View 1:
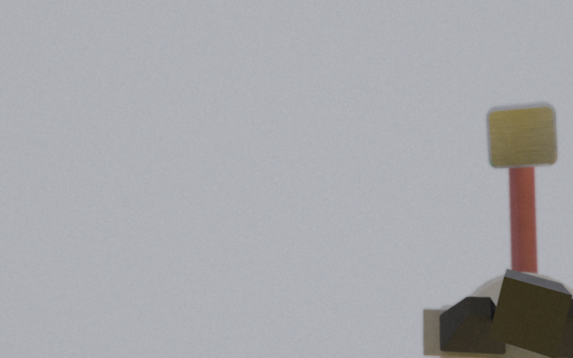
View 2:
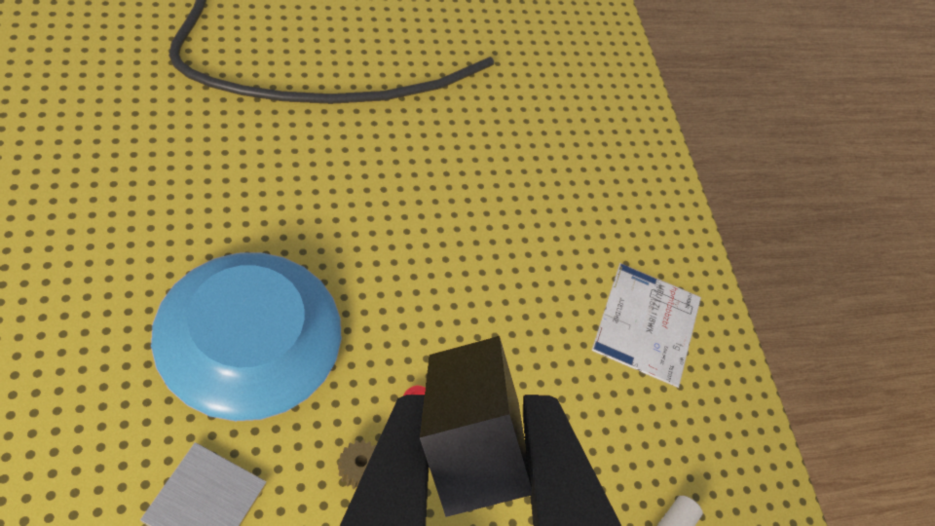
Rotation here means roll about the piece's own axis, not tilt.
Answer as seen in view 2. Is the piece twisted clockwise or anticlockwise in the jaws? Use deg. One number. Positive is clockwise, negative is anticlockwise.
-16

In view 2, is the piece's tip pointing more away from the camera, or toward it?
away

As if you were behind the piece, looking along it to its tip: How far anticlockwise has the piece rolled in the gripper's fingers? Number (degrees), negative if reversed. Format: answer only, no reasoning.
16

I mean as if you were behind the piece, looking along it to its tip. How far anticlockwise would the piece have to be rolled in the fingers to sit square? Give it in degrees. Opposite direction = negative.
-16

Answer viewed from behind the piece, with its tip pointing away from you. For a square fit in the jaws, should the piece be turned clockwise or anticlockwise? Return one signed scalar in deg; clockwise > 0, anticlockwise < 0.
16
